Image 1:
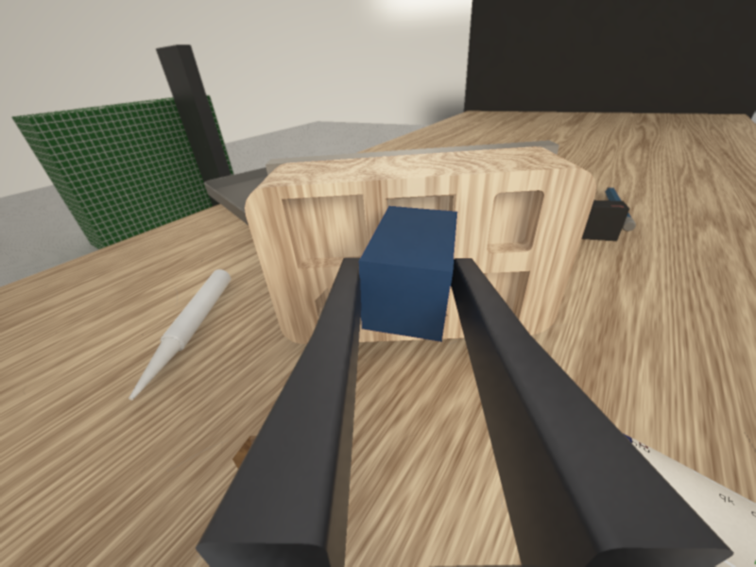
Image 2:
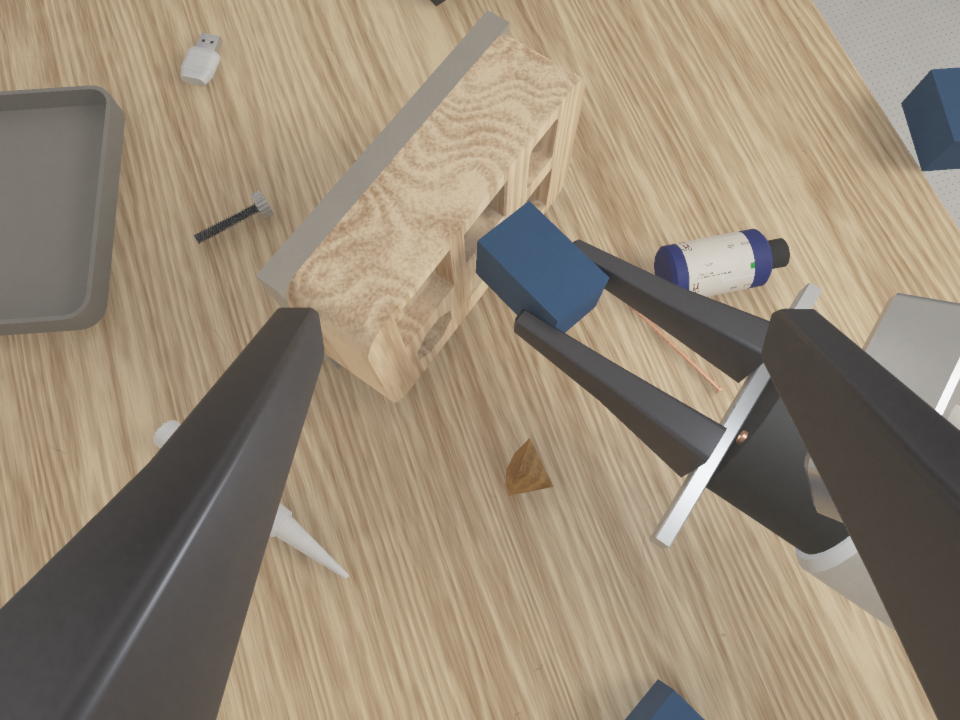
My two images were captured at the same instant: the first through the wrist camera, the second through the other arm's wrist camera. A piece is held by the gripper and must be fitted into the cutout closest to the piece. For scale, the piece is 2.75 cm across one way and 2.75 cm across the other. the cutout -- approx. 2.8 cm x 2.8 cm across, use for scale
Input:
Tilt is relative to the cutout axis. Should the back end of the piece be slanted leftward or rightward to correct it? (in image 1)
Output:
It should be slanted rightward.

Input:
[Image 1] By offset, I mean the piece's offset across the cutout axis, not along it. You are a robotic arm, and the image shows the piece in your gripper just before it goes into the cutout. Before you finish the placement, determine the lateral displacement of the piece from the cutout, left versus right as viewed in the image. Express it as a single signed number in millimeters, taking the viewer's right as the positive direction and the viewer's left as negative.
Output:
-1 mm

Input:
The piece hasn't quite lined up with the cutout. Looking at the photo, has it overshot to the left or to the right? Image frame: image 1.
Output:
It has overshot to the left.

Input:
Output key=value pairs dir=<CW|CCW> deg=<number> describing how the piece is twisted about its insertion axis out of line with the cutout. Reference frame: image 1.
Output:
dir=CW deg=4

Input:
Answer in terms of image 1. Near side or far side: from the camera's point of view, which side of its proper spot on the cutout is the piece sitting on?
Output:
Far side
